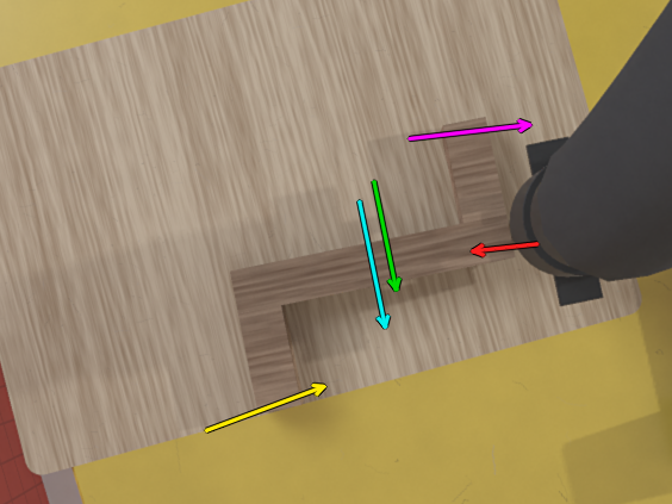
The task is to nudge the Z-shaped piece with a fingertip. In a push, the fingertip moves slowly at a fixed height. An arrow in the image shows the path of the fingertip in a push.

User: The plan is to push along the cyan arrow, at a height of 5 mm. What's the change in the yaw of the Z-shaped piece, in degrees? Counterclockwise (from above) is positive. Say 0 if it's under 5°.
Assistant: 0

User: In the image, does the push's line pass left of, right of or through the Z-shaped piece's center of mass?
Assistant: Through it

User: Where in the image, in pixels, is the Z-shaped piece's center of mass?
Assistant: (372, 264)

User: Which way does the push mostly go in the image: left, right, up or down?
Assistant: down

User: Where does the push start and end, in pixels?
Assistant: From (359, 201) to (385, 326)
